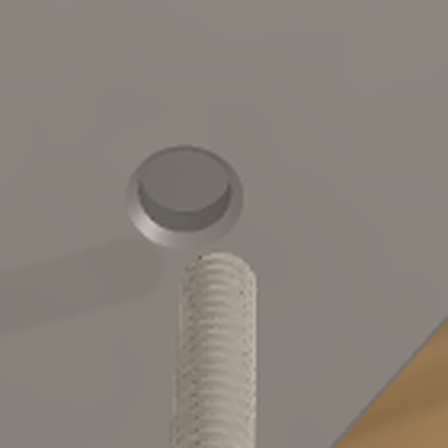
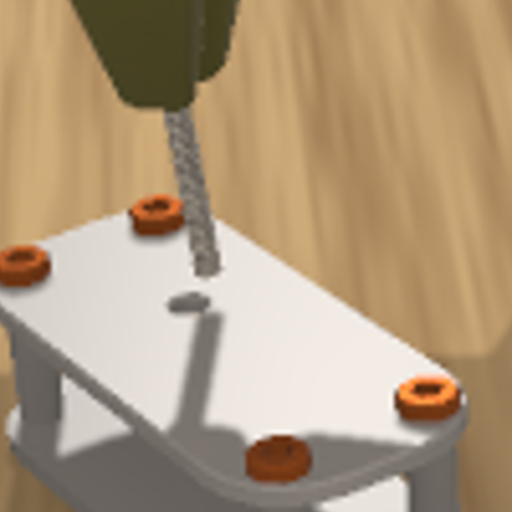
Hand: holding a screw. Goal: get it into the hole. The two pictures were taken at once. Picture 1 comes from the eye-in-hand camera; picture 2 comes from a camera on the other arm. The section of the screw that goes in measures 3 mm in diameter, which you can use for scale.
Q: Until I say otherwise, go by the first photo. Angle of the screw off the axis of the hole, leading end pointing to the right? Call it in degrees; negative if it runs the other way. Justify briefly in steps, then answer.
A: Leading end at [219, 282]
10 mm back along its center line: [213, 422]
If it were straight, that would be at [220, 442]
The difference has a component of 7.2 px to the left
At about 28.33 px/mm, that's 7.2 / 28.33 = 0.3 mm
Its tail end leans asin(0.3 / 10) = 2° that way, so its leading end points to the right
Answer: 2
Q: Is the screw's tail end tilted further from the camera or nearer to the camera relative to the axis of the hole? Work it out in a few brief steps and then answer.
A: If it were straight, the screw would be seen about 33° from end-on
It's seen about 28° from end-on
Its tail end leans 33 - 28 = 5° nearer to the camera, so its leading end points further from the camera
Answer: nearer
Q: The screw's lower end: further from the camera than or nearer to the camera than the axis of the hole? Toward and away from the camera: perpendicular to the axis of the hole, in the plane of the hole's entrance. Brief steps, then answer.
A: The first photo: leading end at [219, 282], hole at [184, 198]
The second photo: leading end at [208, 272], hole at [188, 304]
Let g be the gap along the axis, d the offset away from the first photo's camera, and s the offset to the right in the first photo
s ≈ 1.4 mm
In the first photo it looks 3.2 mm out along the axis: 0.52 g + 0.86 d - 0.01 s = 3.2
In the second photo it looks 2.9 mm out along the axis: 0.88 g - 0.21 d + 0.42 s = 2.9
Solving: g = 3.1 mm, d = 1.9 mm
Answer: further
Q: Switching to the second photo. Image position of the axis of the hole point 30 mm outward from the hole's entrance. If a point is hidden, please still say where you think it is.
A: [160, 29]
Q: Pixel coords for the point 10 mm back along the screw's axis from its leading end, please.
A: [191, 183]
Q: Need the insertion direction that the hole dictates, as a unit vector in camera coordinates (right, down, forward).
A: [0.15, 0.79, 0.60]
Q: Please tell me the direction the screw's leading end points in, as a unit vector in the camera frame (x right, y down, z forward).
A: [0.23, 0.78, 0.58]
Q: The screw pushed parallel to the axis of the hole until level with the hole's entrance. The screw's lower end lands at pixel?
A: [211, 299]
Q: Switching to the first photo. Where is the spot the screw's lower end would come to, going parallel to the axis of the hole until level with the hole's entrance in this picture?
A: [218, 239]
